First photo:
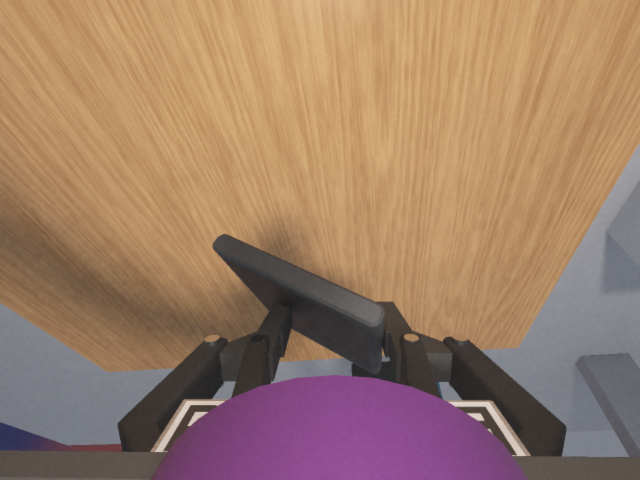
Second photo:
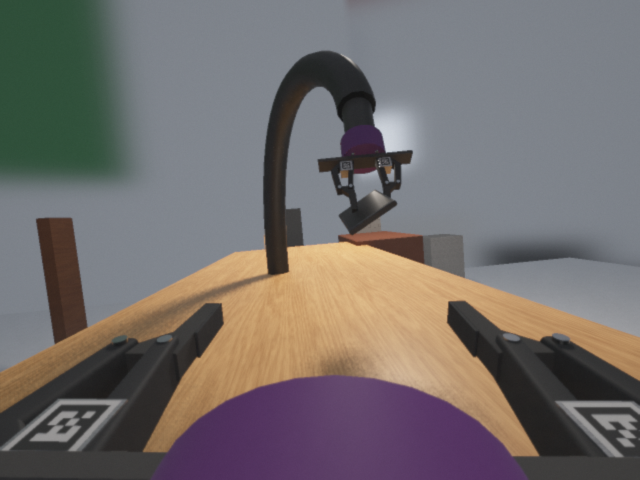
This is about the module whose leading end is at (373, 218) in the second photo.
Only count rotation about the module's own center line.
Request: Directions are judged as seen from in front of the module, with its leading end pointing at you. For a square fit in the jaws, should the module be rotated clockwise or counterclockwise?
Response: clockwise
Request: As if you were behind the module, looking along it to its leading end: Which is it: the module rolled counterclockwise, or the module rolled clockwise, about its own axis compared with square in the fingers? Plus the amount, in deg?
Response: clockwise, 29°
